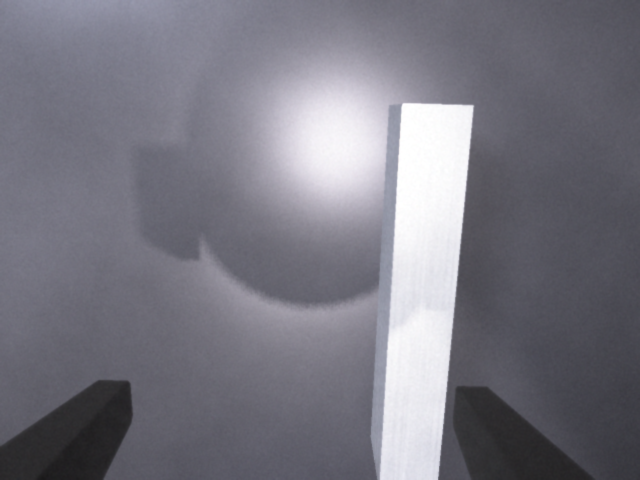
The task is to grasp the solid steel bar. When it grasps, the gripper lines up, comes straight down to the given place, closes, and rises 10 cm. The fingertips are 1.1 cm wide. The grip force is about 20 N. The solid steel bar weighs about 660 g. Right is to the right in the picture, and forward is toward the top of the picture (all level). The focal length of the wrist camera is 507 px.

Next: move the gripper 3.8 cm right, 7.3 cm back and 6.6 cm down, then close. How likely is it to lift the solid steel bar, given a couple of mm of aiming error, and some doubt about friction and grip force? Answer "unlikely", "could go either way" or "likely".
could go either way
